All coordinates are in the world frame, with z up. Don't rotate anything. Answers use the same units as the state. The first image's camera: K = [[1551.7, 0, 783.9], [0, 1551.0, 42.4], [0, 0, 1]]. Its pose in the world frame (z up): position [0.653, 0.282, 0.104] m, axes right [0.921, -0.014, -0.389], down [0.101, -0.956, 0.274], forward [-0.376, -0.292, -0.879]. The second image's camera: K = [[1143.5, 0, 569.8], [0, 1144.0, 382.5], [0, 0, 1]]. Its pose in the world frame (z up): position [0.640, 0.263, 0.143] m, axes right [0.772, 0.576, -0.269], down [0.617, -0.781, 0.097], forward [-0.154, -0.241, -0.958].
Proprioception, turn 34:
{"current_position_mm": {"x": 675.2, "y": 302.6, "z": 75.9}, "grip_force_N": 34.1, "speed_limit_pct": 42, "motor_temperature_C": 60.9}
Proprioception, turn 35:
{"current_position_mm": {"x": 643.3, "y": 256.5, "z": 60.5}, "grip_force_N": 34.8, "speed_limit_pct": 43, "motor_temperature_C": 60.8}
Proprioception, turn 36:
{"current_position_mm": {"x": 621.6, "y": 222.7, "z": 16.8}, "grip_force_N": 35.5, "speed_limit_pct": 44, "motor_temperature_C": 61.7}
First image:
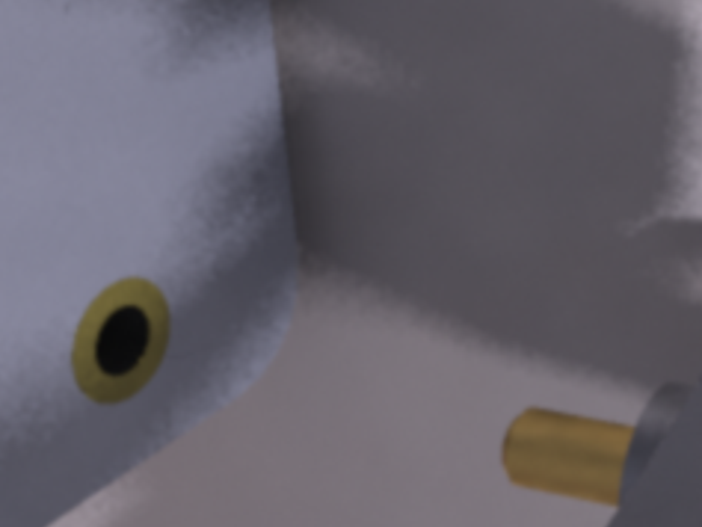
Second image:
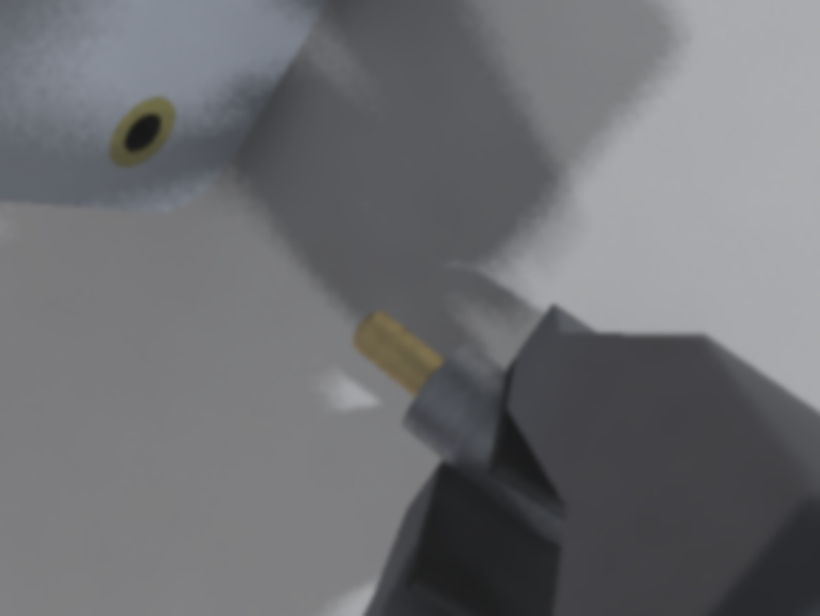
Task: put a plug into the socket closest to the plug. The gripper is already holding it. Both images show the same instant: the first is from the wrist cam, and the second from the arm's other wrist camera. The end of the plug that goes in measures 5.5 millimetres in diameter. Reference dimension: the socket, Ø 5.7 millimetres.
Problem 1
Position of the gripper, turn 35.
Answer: {"x": 643.3, "y": 256.5, "z": 60.5}
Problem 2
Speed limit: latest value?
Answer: 44%
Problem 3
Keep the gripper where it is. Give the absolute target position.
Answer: {"x": 621.6, "y": 222.7, "z": 16.8}
